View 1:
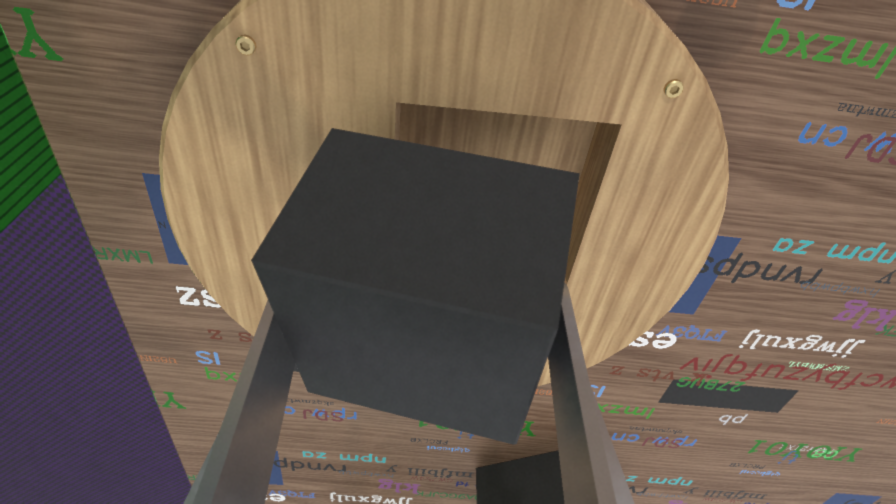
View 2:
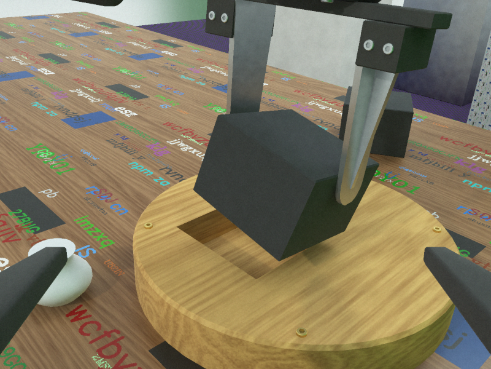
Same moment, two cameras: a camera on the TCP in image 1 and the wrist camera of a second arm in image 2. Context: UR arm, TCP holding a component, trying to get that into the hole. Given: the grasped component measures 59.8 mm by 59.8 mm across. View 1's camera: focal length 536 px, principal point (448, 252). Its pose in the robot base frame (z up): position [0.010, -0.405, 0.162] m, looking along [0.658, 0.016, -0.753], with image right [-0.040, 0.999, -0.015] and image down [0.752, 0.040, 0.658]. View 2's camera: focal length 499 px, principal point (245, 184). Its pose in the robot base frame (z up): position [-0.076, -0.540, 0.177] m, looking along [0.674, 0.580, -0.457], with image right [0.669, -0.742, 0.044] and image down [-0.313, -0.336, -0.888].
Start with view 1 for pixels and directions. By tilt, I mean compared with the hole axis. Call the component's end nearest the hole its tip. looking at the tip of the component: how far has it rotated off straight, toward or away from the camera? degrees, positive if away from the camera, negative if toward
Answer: -9°
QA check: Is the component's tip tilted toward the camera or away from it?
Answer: The tip is tilted 9° toward the camera.
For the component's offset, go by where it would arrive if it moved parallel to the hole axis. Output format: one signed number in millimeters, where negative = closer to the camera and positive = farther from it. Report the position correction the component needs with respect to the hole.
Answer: 5.8
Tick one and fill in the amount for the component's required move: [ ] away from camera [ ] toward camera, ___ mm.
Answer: Away from camera, 5.8 mm
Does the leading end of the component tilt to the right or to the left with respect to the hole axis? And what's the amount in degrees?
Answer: Right, 14°
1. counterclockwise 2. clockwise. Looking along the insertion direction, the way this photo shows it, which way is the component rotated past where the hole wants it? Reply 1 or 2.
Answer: 1
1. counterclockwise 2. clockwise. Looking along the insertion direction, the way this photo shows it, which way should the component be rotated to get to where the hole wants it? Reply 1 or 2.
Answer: 2
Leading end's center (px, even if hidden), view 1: (449, 231)
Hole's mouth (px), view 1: (492, 205)
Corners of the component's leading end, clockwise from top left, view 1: (336, 128), (576, 172), (537, 310), (360, 271)
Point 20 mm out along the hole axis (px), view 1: (496, 247)
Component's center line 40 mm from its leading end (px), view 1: (408, 356)
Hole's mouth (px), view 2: (255, 230)
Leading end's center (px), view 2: (270, 212)
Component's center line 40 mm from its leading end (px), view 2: (299, 145)
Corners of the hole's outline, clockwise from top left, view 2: (176, 226), (254, 192), (333, 233), (256, 279)
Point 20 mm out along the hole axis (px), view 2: (257, 198)
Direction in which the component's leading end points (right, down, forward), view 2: [-0.32, 0.83, 0.45]
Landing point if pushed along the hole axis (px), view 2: (268, 242)
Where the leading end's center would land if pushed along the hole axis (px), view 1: (450, 191)
